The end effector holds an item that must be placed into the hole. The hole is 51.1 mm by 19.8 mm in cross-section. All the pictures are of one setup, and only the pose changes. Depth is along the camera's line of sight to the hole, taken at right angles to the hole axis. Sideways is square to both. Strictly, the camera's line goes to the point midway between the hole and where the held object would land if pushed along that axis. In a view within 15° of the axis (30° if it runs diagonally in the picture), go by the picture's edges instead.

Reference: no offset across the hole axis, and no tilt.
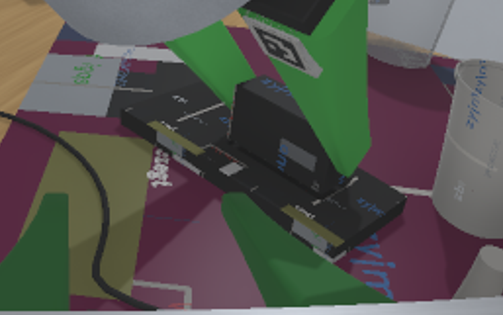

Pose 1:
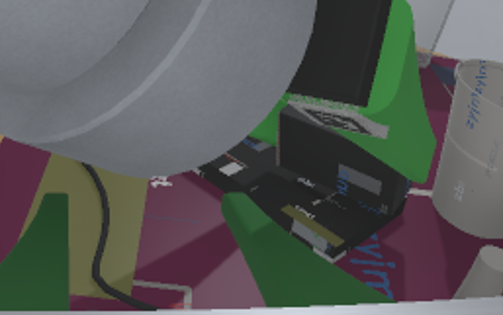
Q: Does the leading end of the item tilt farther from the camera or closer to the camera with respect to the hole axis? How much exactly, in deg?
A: 10 degrees farther
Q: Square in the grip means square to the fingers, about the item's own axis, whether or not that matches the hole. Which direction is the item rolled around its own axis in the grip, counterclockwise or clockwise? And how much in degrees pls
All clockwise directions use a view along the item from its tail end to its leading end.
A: 1 degree clockwise
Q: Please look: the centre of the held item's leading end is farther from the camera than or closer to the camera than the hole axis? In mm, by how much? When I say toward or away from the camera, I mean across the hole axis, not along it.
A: 14 mm closer
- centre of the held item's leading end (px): (343,177)

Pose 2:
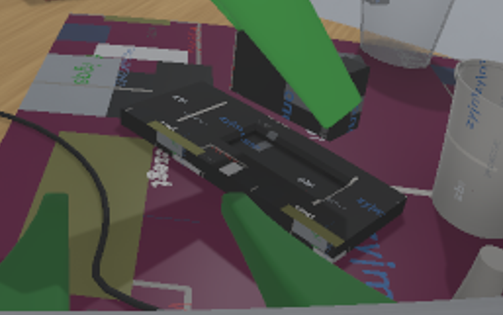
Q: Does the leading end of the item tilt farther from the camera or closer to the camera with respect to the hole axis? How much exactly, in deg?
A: 1 degree closer
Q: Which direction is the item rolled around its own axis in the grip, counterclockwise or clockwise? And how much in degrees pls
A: 26 degrees counterclockwise
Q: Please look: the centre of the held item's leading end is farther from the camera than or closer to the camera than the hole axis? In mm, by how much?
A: 2 mm closer
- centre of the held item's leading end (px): (292,109)

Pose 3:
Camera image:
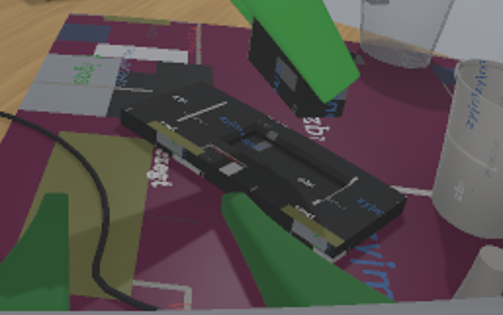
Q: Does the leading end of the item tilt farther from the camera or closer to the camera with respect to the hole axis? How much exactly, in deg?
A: 0 degrees
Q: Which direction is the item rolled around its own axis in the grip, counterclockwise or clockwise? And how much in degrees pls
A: 0 degrees
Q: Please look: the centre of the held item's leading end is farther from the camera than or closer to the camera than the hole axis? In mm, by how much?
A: 4 mm farther
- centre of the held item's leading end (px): (291,86)
